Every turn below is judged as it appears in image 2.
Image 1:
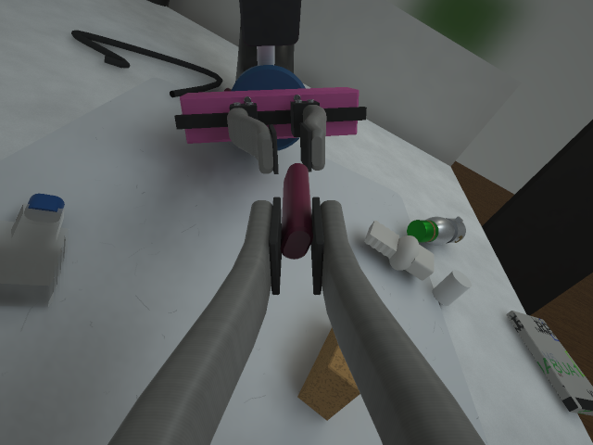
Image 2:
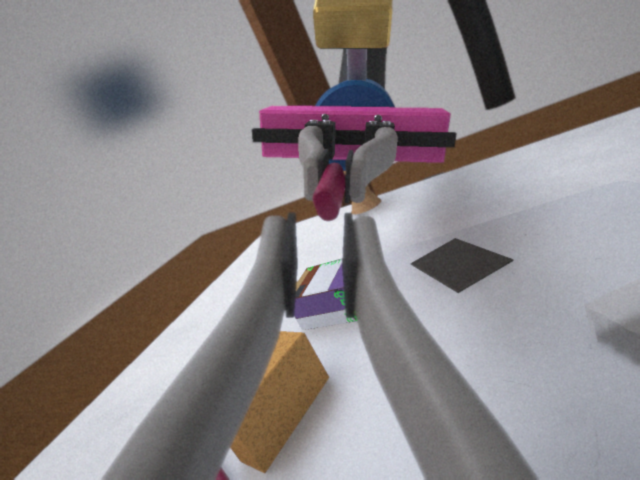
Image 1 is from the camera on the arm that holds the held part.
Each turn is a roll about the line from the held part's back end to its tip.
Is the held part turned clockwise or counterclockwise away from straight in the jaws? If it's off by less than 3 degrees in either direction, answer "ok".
Counterclockwise
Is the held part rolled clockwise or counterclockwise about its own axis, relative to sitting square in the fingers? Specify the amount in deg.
19 degrees counterclockwise
